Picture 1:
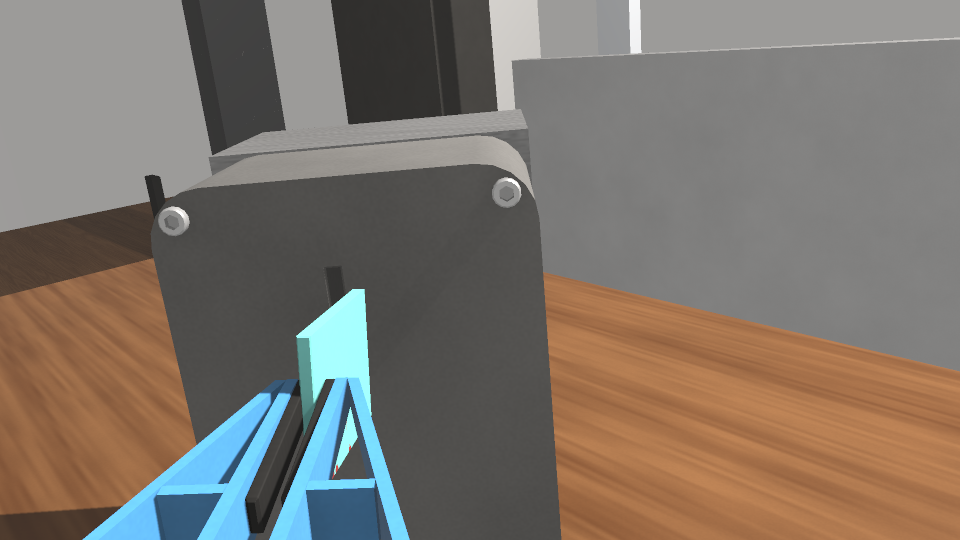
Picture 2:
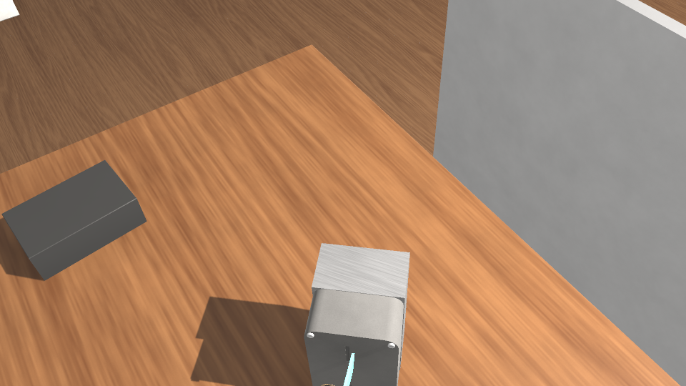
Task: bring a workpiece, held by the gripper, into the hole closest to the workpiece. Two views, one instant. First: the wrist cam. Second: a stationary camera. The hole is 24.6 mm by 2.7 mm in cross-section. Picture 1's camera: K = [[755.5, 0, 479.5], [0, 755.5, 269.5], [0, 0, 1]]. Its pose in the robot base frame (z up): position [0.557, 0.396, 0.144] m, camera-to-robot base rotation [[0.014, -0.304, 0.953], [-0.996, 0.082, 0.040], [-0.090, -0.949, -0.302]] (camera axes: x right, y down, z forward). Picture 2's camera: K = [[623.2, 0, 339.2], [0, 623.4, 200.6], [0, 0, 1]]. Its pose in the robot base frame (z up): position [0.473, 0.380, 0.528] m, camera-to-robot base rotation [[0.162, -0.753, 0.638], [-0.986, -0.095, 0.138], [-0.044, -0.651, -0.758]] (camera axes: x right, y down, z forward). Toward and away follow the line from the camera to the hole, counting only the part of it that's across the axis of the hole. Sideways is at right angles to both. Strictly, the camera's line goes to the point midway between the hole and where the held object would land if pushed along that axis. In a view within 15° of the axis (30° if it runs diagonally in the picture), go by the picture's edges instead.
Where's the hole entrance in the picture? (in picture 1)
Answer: [342, 330]

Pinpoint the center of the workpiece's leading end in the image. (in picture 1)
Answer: [362, 352]

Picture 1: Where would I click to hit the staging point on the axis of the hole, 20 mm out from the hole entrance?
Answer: [319, 376]

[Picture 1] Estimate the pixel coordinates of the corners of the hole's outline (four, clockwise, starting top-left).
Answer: [325, 268], [339, 267], [358, 388], [344, 389]

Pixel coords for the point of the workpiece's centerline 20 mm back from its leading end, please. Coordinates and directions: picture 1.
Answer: [332, 389]

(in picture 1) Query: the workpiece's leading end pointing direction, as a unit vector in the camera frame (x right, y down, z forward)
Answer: [0.09, -0.18, 0.98]

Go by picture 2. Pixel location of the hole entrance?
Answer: [347, 354]

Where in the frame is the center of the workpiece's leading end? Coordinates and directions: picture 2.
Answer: [352, 362]

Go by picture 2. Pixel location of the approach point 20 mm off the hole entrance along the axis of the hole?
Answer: [343, 378]

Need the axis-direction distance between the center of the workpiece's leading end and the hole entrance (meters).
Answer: 0.004

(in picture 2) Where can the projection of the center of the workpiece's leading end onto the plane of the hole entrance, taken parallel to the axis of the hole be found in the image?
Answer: [353, 356]

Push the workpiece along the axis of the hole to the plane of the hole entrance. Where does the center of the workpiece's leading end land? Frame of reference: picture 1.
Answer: [366, 342]

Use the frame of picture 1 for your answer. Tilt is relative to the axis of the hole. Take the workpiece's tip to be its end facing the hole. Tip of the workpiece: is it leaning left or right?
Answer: Right.

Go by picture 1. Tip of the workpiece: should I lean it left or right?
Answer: Left.

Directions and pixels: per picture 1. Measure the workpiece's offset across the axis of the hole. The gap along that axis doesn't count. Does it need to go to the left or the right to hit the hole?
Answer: left

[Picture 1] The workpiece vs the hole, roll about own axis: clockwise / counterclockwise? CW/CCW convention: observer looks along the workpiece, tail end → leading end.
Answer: clockwise

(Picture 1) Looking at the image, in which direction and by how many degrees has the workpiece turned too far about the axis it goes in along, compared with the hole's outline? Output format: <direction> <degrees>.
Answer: clockwise 3

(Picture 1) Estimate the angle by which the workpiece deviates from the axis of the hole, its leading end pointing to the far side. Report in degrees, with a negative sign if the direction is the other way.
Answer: 5

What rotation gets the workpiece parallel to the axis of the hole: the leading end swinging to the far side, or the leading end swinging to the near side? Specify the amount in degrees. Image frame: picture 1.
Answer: 5 degrees to the near side

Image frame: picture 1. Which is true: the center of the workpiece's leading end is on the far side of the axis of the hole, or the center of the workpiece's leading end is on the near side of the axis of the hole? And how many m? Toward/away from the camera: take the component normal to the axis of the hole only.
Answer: 0.000 m

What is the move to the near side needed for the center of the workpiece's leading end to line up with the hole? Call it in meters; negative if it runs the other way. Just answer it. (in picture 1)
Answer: 0.000

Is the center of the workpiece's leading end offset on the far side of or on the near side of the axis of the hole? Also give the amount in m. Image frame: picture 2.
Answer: 0.002 m to the far side

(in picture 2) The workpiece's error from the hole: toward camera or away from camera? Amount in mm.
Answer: Away from camera, 2 mm.

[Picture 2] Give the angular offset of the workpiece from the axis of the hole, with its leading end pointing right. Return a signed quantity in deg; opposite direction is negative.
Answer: 4

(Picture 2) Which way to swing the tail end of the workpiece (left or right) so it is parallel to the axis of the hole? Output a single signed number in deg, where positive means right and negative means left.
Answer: 4
